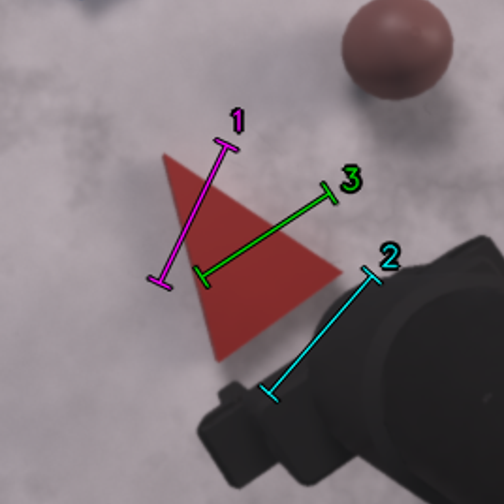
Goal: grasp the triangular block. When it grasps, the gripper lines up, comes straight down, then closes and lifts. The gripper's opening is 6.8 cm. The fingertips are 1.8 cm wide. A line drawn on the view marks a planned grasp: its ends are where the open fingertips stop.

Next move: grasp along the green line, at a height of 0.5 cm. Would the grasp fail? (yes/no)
yes
